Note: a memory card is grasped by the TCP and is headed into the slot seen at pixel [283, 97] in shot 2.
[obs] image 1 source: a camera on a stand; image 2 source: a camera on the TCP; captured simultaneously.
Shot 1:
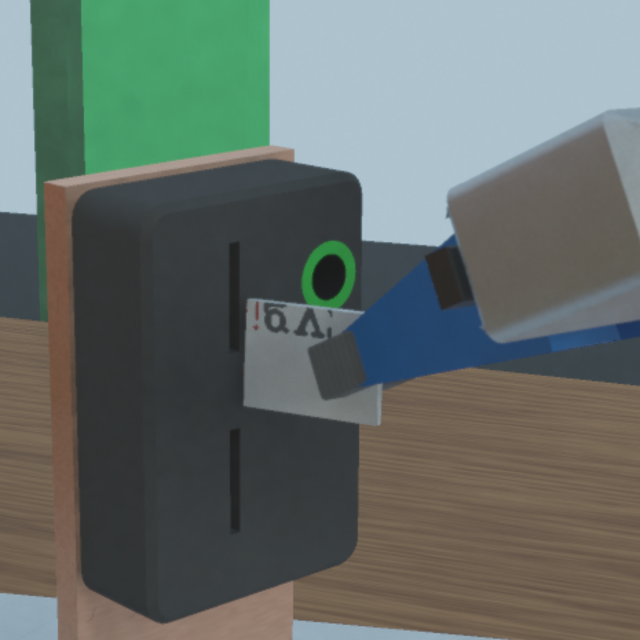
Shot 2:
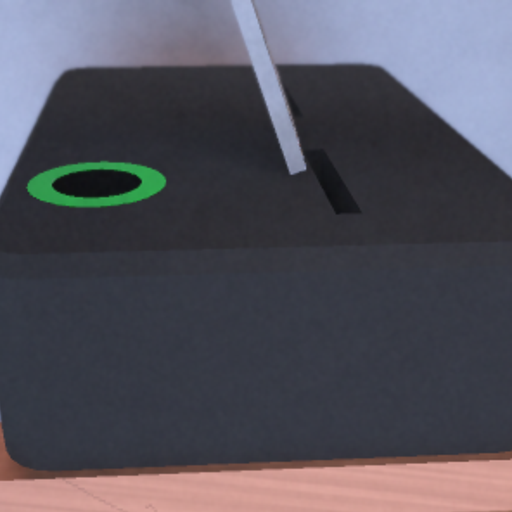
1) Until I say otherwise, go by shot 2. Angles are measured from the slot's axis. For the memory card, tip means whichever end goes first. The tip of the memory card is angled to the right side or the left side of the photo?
It is angled to the right side.
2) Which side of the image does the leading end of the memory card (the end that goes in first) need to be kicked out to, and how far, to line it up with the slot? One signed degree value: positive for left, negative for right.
21°
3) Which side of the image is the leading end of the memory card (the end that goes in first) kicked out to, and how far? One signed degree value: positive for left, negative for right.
-21°
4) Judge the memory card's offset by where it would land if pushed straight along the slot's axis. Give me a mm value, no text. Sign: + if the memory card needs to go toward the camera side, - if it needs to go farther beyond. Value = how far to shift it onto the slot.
-30.0
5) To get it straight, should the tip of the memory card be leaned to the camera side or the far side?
Lean it 3° to the camera side.
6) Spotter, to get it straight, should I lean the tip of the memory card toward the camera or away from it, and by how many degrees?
Toward the camera, 3°
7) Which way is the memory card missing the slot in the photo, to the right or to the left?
It's missing it to the right.
